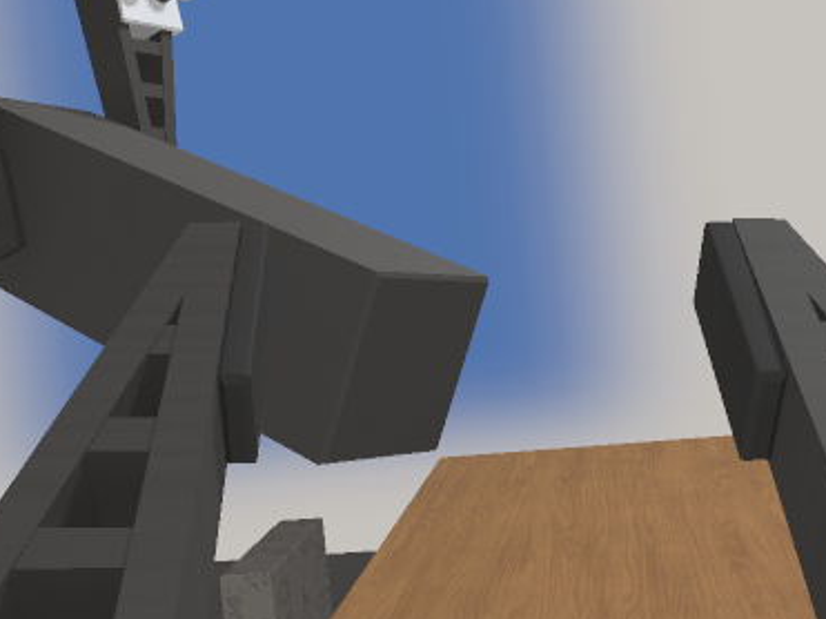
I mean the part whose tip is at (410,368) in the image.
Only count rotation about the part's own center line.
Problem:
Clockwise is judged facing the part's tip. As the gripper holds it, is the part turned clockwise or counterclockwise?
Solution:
Clockwise

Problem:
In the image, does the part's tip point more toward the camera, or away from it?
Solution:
Toward
